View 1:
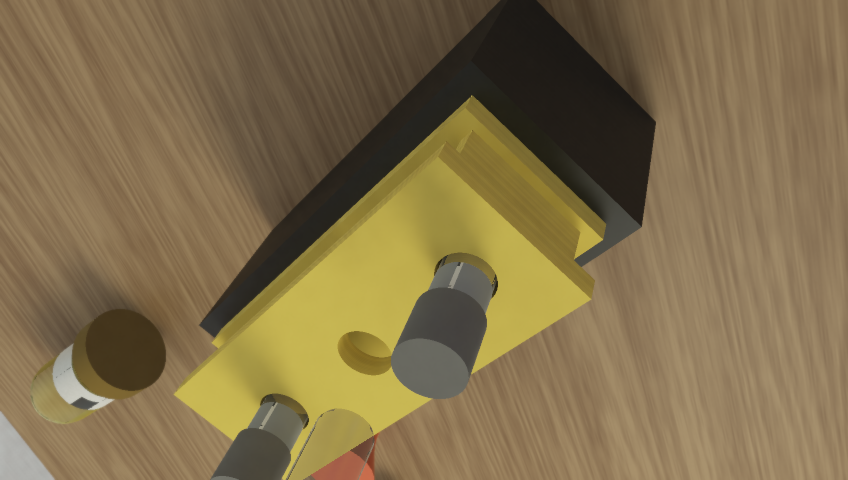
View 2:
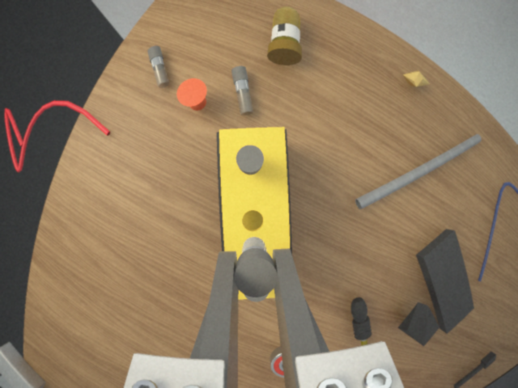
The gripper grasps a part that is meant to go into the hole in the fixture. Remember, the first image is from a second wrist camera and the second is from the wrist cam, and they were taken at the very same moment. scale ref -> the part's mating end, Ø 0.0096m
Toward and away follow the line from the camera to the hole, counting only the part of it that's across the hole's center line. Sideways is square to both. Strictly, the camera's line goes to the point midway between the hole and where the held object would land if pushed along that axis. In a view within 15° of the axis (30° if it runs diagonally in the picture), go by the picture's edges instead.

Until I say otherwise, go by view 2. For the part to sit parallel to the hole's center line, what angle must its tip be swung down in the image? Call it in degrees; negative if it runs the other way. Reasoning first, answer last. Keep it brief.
Tip at [254, 247]
30 mm back along its center line: [255, 269]
If it were straight, that would be at [255, 269]
The difference has a component of 0.4 px down in the image
At about 3.19 px/mm, that's 0.4 / 3.19 = 0.1 mm
Its back end leans asin(0.1 / 30) = 0° that way
Final answer: 0
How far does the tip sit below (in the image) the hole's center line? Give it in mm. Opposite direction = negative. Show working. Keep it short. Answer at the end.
Tip at [254, 247], hole at [252, 220]
Gap along the axis ≈ 22.9 mm
Pushed straight in, it lands at [253, 238]
Its miss has a component of 17.2 px down in the image
Scale that way ≈ 1.99 px/mm
Offset = 17.2 / 1.99 = 8.6 mm
Final answer: +8.6
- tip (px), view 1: [347, 428]
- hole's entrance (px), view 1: [364, 353]
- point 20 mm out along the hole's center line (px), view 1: [323, 435]
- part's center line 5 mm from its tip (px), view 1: [335, 453]
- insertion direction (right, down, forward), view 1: [0.28, -0.56, 0.78]
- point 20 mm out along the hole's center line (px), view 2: [253, 226]
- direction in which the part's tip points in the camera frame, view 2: [-0.03, -0.01, 1.00]
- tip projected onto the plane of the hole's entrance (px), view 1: [393, 332]
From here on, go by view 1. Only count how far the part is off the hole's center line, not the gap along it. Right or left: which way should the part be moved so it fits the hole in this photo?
left
